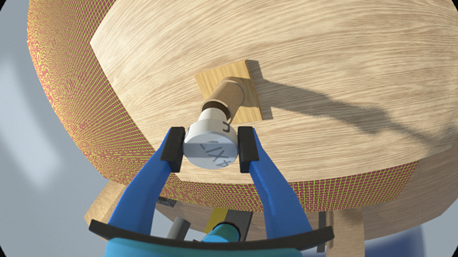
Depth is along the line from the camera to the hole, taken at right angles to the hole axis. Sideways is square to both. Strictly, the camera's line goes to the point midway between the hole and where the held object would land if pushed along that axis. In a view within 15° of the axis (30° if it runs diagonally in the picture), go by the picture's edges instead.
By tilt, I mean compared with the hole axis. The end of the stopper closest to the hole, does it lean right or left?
It leans left.
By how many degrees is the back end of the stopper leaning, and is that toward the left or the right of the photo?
17°, toward the right.
